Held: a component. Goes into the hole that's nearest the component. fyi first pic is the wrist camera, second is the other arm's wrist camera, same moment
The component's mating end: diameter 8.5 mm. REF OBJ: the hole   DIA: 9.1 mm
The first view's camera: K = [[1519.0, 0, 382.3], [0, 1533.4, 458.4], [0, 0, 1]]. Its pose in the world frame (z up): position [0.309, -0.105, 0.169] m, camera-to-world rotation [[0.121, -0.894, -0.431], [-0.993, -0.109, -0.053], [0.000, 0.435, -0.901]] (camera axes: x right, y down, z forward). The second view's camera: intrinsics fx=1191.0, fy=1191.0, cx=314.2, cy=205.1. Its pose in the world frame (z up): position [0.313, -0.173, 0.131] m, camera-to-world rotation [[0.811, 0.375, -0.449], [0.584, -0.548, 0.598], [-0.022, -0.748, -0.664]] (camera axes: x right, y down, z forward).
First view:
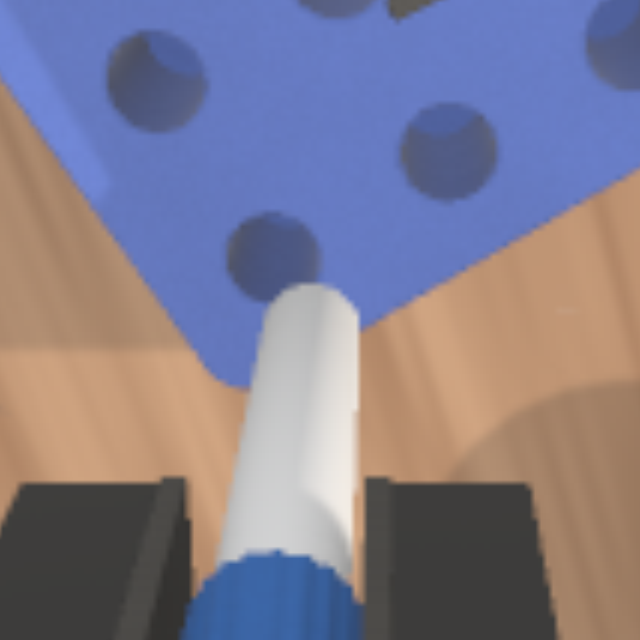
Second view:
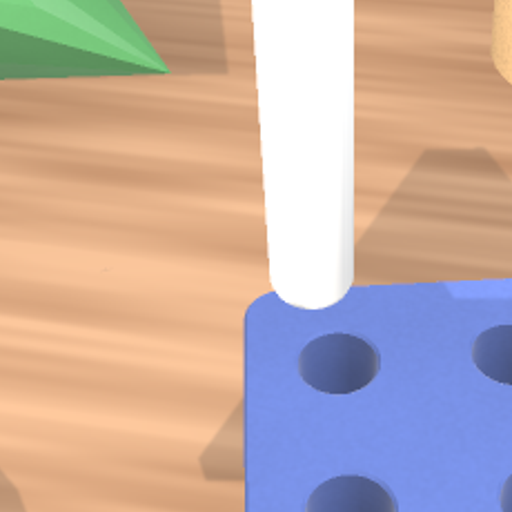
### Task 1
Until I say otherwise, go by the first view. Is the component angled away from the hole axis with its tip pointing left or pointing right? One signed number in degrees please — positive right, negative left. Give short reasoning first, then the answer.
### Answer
Tip at [312, 326]
30 mm back along its center line: [294, 480]
If it were straight, that would be at [294, 480]
The difference has a component of 0.0 px right
At about 14.31 px/mm, that's 0.0 / 14.31 = 0.0 mm
Its tail end leans asin(0.0 / 30) = 0° that way
Answer: 0
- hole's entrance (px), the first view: [273, 261]
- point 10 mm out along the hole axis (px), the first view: [266, 296]
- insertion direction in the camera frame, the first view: [0.00, -0.43, 0.90]
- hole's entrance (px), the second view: [337, 360]
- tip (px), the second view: [312, 281]
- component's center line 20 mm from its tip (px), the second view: [307, 126]
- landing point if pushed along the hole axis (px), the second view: [315, 386]
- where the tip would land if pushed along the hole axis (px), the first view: [319, 265]

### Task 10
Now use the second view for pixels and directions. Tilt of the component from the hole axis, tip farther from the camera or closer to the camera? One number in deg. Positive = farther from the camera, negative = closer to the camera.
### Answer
0

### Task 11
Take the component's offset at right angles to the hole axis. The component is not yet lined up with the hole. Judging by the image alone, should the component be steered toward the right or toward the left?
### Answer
Toward the right

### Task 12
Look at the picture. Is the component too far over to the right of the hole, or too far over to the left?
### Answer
left
